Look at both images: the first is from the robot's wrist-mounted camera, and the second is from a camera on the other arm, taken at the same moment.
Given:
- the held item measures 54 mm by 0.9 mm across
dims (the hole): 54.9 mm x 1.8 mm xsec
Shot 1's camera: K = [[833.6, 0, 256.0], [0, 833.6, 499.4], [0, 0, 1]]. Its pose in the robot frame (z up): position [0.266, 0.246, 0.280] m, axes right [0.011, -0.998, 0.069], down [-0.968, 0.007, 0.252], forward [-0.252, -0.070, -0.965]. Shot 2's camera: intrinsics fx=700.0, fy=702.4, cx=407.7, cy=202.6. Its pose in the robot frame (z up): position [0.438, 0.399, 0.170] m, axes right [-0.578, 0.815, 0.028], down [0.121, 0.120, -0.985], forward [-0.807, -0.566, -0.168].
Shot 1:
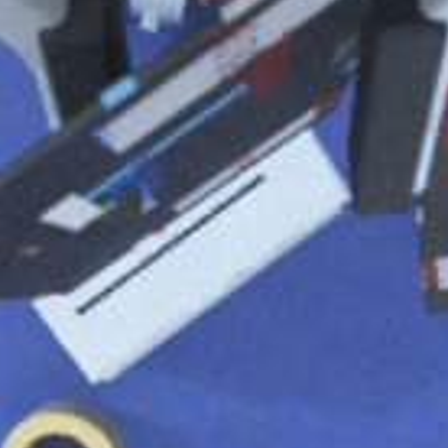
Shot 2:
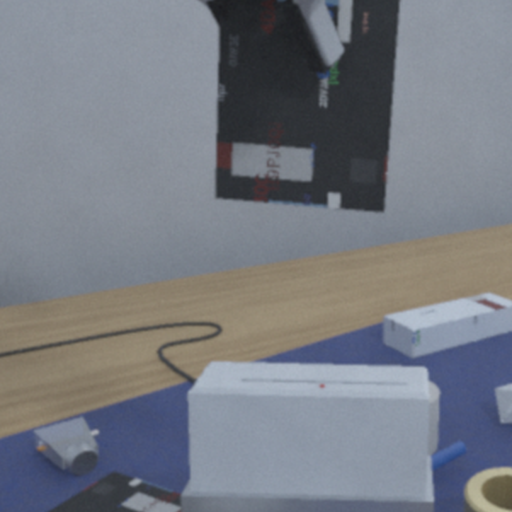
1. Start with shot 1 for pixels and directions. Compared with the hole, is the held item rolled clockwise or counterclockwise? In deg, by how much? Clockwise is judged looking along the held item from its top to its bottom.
clockwise, 2°

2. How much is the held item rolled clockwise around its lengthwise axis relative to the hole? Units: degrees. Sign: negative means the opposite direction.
+2

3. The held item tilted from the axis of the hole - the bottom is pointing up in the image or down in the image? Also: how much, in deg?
0°

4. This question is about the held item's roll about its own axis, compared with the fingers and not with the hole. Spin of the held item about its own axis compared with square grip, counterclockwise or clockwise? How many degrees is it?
counterclockwise, 32°

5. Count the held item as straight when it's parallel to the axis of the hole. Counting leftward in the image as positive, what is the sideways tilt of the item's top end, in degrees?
3°

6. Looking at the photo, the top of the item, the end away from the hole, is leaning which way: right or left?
left

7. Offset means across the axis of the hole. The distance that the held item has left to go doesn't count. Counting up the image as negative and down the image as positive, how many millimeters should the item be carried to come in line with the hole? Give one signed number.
+4.6 mm

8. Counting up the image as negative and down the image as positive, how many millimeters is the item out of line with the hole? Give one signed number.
-4.6 mm
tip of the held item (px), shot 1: [197, 202]
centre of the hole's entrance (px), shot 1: [169, 245]
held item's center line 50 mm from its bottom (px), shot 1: [170, 160]
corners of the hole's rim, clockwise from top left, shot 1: [76, 309], [260, 173], [265, 180], [81, 315]
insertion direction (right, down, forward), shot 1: [-0.07, -0.25, 0.97]
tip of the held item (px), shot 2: [299, 205]
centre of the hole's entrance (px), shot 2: [323, 381]
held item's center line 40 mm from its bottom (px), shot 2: [306, 77]
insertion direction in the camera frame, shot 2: [-0.03, 0.99, 0.17]
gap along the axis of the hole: 58.8 mm
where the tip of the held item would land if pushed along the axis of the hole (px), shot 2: [299, 380]
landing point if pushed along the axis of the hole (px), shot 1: [197, 225]

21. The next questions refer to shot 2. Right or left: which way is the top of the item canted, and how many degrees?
Right, 3 degrees

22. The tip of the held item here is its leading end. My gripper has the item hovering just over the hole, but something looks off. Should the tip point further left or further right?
Further right.
